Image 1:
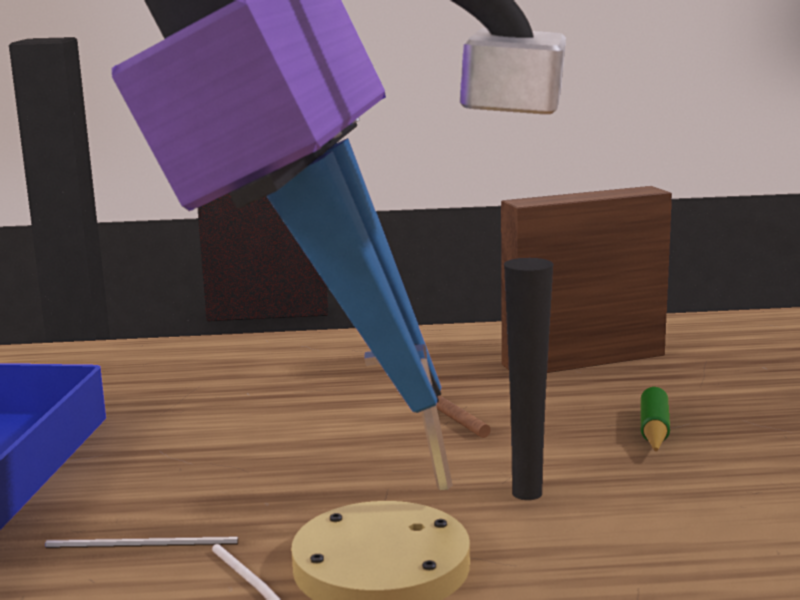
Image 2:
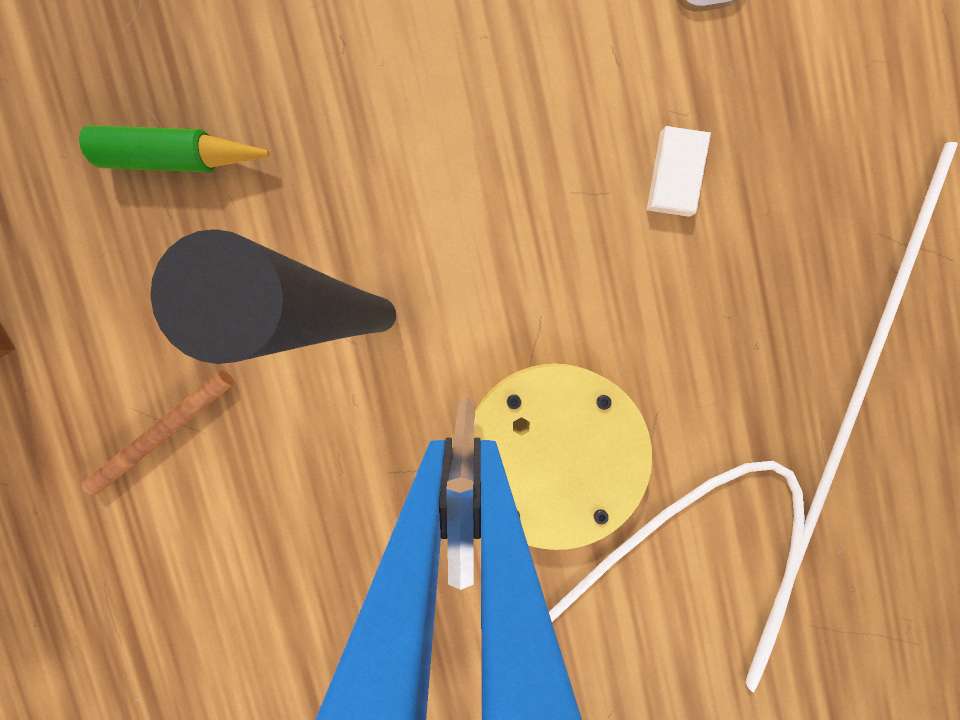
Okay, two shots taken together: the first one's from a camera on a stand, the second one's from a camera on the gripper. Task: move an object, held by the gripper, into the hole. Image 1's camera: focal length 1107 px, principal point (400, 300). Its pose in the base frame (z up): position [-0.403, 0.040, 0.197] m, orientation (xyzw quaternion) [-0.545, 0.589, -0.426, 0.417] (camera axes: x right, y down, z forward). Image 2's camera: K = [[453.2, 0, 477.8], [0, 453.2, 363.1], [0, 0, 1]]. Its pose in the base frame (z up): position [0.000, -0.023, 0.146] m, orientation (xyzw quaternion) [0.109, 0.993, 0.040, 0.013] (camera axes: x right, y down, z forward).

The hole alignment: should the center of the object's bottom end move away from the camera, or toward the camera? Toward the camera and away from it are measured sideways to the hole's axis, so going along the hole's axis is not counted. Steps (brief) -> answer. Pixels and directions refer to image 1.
Image 1: tip at (445, 487), hole at (416, 527)
Image 2: tip at (466, 405), hole at (521, 426)
Let g be the gap along the axis, d the offset away from image 1's camera, and s the offset to the right in image 1
s ≈ 11.9 mm
In image 1 it looks 15.9 mm out along the axis: 0.88 g + 0.48 d - 0.01 s = 15.9
In image 2 it looks -15.6 mm across the axis (right is positive): -0.98 d + 0.19 s = -15.6
Solving: g = 8.3 mm, d = 18.2 mm
Answer: Toward
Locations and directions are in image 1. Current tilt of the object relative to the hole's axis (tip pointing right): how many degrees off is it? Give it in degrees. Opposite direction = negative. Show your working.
Tip at (445, 487)
50 mm back along its center line: (421, 376)
If it were straight, that would be at (443, 374)
The difference has a component of 21.2 px left
At about 2.49 px/mm, that's 21.2 / 2.49 = 8.5 mm
Its rear end leans asin(8.5 / 50) = 10° that way, so its tip points right
Answer: +10
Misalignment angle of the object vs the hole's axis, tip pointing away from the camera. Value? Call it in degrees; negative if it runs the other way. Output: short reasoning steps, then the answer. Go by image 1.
If it were straight, the object would be seen about 64° from end-on
It's seen about 64° from end-on
Its rear end leans 64 - 64 = 0°
Answer: 0
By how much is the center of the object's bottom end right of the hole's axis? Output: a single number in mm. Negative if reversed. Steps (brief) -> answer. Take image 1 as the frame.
Tip at (445, 487), hole at (416, 527)
Gap along the axis ≈ 8.3 mm
Pushed straight in, it lands at (445, 505)
Its miss has a component of 29.1 px right
Scale that way ≈ 2.44 px/mm
Offset = 29.1 / 2.44 = 11.9 mm
Answer: +11.9
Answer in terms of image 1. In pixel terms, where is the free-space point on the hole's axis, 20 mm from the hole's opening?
(415, 481)
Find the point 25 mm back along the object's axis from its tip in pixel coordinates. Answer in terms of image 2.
(464, 434)
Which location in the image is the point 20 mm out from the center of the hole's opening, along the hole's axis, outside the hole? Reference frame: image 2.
(526, 440)
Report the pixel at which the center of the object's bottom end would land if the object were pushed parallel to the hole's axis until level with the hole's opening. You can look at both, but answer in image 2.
(467, 401)
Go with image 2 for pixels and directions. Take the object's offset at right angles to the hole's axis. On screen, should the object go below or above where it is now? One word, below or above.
below
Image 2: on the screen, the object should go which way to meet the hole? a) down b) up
a
